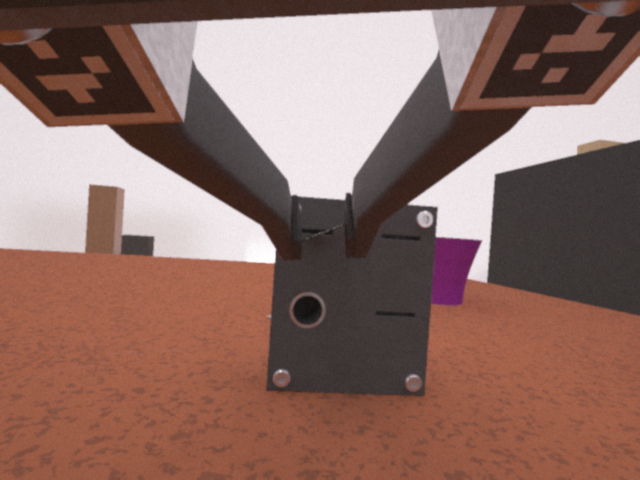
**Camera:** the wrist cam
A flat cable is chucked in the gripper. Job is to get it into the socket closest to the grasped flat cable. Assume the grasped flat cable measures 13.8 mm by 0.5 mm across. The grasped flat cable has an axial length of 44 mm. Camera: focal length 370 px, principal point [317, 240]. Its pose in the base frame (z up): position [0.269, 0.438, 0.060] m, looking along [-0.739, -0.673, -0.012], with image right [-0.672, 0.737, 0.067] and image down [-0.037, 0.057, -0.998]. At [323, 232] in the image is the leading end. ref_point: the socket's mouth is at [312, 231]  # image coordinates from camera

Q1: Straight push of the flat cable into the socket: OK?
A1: Not yet. Swing the flat cable's tail end 6° right, pivoting on its leading end. Turn it 25° clockwise, as seen from its tail end. Shift the flat cable 4 mm left. Then guide it straight in.
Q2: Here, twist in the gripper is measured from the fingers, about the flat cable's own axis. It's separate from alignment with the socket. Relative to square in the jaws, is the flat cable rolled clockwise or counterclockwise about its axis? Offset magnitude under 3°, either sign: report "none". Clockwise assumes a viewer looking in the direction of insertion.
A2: counterclockwise
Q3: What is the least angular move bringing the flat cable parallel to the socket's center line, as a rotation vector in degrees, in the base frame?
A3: [1, -1, 6]
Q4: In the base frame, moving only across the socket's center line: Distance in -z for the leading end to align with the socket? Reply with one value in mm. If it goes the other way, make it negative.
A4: 0
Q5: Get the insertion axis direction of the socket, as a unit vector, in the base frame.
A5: [-0.68, -0.73, 0.00]
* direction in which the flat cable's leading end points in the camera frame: [0.02, -0.03, 1.00]
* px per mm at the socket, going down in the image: 2.7
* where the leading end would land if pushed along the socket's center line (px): [323, 232]
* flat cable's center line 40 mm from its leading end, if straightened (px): [337, 232]
